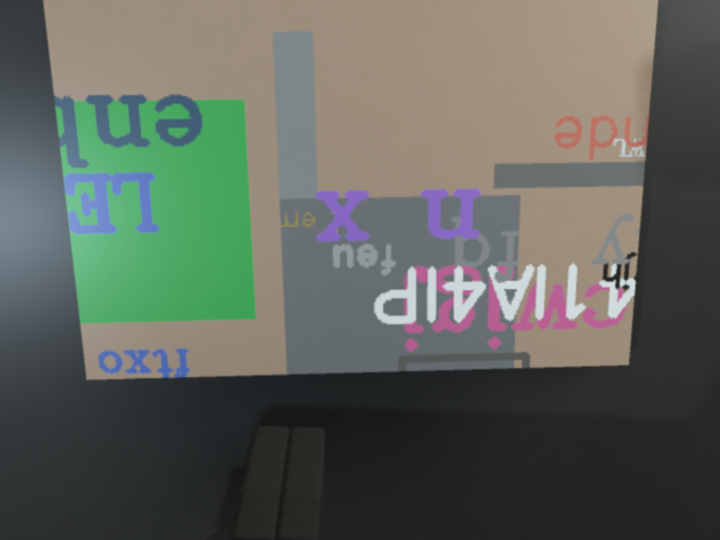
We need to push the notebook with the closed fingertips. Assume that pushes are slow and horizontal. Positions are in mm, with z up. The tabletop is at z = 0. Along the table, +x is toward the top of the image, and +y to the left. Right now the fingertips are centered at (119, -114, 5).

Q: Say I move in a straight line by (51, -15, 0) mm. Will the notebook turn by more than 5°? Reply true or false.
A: false

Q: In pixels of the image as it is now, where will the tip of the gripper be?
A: (347, 250)

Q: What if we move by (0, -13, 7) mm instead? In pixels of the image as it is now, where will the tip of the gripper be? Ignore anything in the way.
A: (343, 463)

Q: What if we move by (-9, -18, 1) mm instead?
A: (362, 483)
